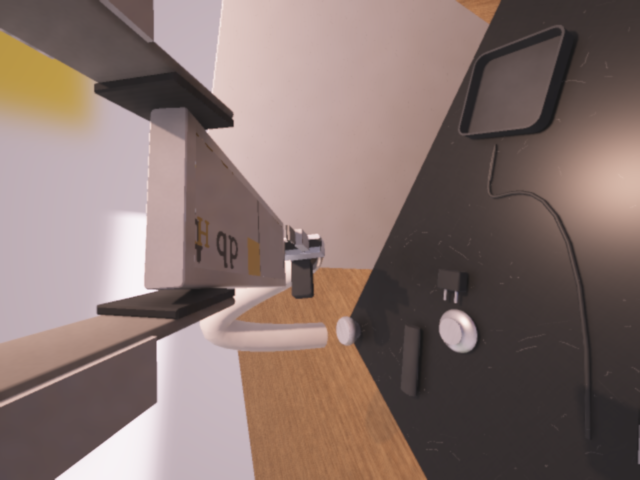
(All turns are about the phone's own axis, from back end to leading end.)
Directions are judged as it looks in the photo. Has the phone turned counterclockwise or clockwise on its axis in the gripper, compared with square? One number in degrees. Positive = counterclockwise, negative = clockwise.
4
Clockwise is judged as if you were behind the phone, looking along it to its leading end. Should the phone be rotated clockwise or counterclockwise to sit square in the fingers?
clockwise
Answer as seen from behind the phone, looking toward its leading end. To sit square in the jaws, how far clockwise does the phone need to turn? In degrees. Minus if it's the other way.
4
